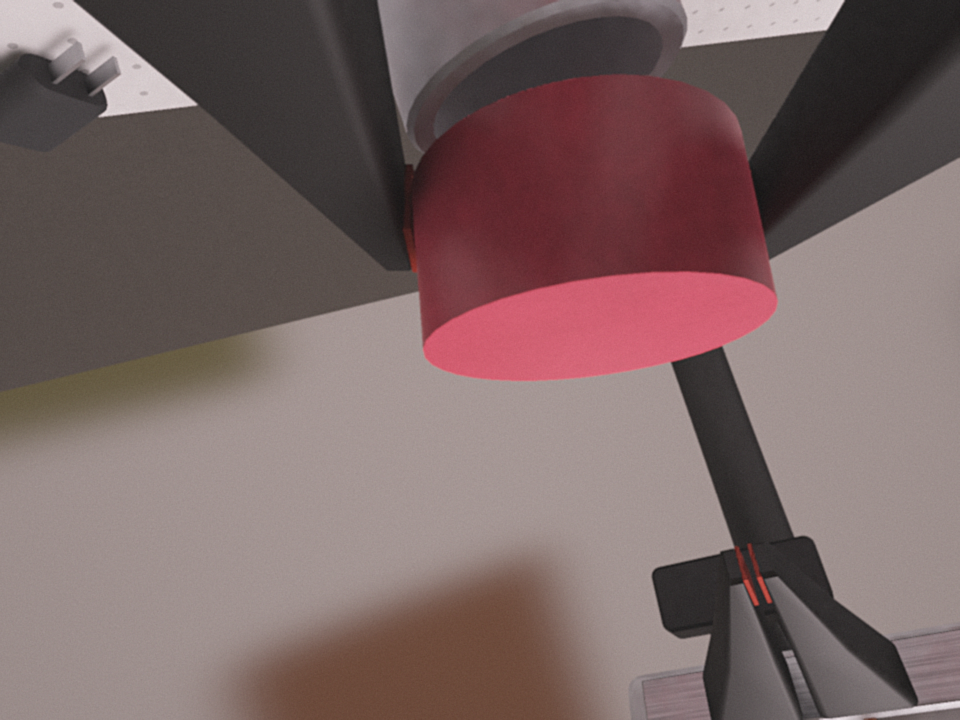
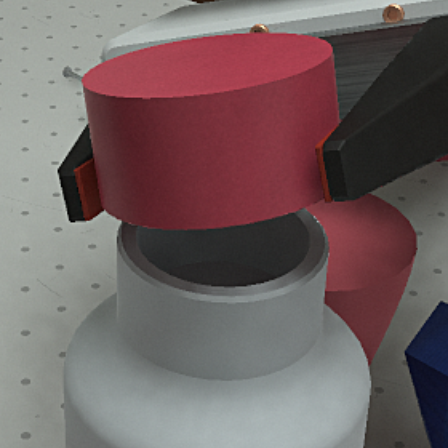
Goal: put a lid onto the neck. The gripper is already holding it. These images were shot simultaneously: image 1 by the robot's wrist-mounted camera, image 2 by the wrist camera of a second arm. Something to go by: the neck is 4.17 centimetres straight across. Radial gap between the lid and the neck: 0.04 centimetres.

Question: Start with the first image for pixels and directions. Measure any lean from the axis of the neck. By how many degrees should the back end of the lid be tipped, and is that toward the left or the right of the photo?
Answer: 10°, toward the right.

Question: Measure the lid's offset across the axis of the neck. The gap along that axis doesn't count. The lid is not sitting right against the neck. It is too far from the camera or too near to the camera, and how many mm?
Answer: Too far from the camera, by 1.6 mm.

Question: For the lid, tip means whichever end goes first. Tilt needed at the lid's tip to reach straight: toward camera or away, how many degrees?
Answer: Toward, 12°
